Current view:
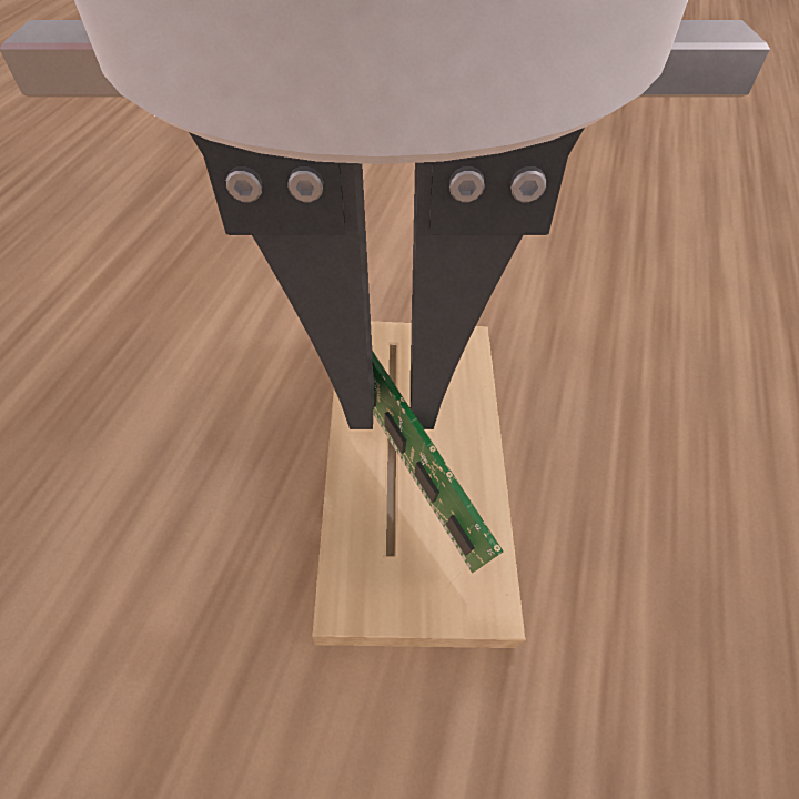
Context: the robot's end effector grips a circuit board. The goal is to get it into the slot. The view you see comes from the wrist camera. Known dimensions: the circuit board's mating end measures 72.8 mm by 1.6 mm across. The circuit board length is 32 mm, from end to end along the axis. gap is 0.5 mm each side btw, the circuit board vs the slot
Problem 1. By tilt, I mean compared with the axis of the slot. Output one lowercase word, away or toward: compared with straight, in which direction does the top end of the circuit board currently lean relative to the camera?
toward
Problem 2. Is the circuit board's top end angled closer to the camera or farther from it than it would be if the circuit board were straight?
It's angled closer to the camera.
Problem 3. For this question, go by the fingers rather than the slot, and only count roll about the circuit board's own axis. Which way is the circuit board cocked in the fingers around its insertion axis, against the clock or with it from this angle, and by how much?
Against the clock, 31°
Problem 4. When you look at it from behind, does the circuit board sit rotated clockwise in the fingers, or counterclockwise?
counterclockwise
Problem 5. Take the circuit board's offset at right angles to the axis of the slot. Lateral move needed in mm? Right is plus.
-2 mm
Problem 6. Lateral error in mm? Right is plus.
2 mm
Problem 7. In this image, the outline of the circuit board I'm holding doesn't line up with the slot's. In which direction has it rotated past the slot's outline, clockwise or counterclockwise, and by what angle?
Counterclockwise, 32°.
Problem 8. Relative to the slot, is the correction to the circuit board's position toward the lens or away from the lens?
Away from the lens
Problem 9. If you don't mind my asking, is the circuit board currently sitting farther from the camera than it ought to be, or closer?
closer
